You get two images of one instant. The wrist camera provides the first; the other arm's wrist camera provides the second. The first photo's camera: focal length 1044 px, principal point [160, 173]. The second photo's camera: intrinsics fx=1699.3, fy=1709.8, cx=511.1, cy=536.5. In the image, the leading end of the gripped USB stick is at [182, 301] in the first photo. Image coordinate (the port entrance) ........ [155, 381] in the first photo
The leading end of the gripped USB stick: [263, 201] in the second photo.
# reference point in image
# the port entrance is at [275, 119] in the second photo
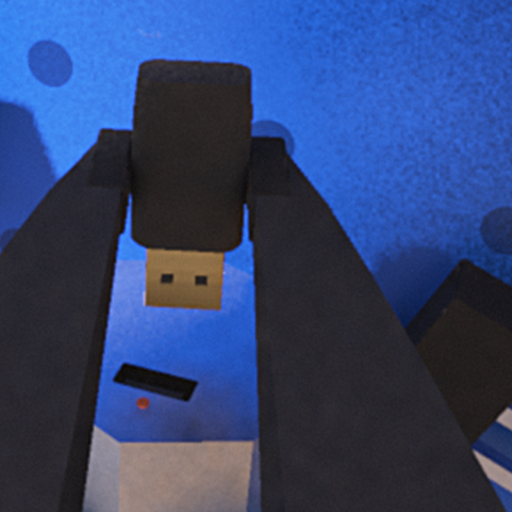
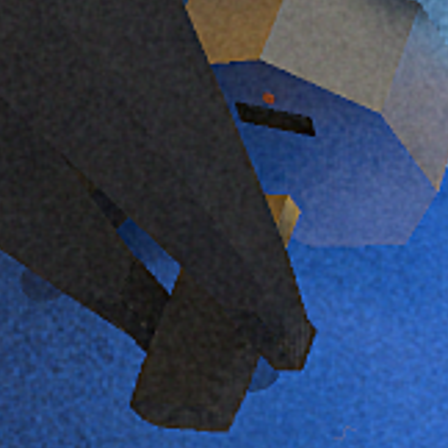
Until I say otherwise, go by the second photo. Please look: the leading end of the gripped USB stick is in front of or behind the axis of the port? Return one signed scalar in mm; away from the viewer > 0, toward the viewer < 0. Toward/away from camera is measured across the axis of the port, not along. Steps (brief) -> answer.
The second photo: tip at [263, 201], port at [275, 119]
The first photo: tip at [182, 301], port at [155, 381]
Let g be the gap along the axis, d the offset away from the second photo's camera, and s the offset to the right in the second photo
s ≈ 2.9 mm
In the second photo it looks 12.5 mm out along the axis: 0.85 g + 0.52 d = 12.5
In the first photo it looks 3.9 mm across the axis (right is positive): 0.65 d - 0.76 s = 3.9
Solving: g = 9.0 mm, d = 9.4 mm
Answer: 9.4
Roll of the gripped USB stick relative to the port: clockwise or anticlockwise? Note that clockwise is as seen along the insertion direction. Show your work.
Across its tip, its midline runs from [231, 200] to [295, 202]
Matched to the port, that would run from [227, 193] to [298, 209]
So it's rolled about 17° anticlockwise
Answer: Anticlockwise
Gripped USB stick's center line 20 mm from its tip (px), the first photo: [188, 191]
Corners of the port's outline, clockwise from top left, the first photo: [123, 361], [199, 381], [188, 402], [110, 381]
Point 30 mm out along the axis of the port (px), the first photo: [161, 215]
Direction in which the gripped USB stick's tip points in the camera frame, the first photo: [-0.03, 0.87, 0.49]
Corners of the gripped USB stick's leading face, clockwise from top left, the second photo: [224, 191], [289, 193], [301, 211], [237, 209]
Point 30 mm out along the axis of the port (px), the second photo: [211, 281]
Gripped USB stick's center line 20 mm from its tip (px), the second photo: [221, 308]
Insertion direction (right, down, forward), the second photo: [0.27, -0.89, 0.36]
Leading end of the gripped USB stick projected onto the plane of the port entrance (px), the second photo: [280, 155]
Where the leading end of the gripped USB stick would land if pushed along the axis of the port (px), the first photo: [180, 346]
